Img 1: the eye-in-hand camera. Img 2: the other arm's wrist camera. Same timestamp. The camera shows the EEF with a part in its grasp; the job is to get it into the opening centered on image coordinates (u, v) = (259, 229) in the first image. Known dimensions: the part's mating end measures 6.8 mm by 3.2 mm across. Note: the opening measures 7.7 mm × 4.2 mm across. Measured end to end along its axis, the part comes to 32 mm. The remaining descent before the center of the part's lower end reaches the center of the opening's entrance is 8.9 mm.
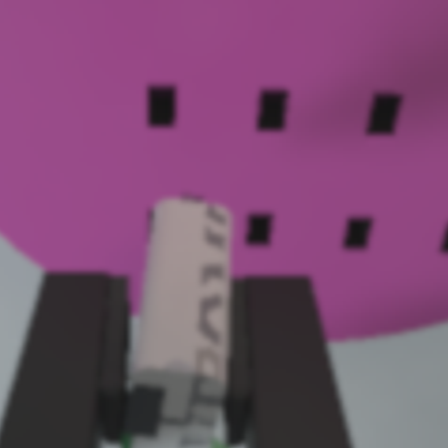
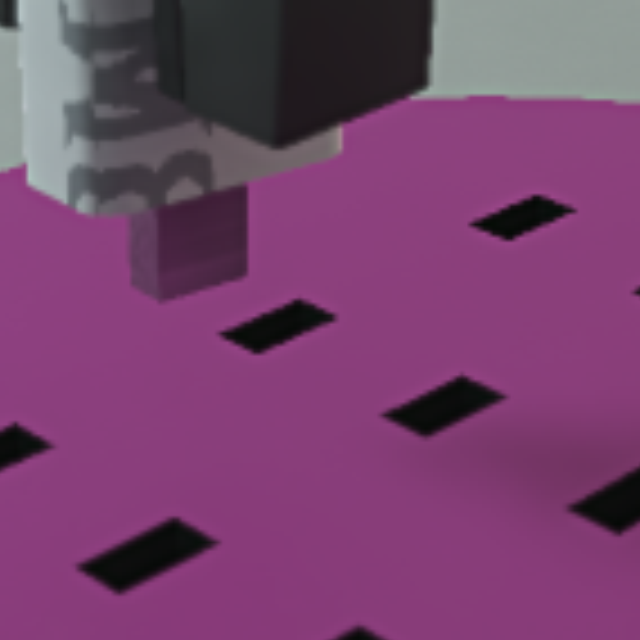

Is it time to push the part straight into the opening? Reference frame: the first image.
No. Tilt the part's tail end 2° right and 2° away from the camera, pivoting on its tip. Turn it 6° counterclockwise, as seen from its tail end. Move the part 10.3 mm right and 13.8 mm away from the camera. Then slide it straight in.
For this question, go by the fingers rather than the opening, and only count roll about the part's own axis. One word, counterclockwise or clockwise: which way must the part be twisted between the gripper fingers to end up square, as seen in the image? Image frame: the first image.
counterclockwise
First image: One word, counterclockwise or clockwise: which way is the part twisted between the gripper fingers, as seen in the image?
clockwise
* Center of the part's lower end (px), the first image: (189, 211)
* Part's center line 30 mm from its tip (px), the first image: (172, 404)
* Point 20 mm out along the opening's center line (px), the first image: (264, 338)
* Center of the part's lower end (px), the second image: (189, 282)
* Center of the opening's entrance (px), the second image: (147, 554)
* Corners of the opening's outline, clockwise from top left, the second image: (72, 566), (175, 516), (222, 543), (119, 595)
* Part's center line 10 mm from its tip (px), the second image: (185, 131)
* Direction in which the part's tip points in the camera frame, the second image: [0.01, 0.95, 0.33]
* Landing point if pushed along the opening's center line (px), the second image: (194, 408)
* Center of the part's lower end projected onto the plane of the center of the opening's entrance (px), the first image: (191, 167)
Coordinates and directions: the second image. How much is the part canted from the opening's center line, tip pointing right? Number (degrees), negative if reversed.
0
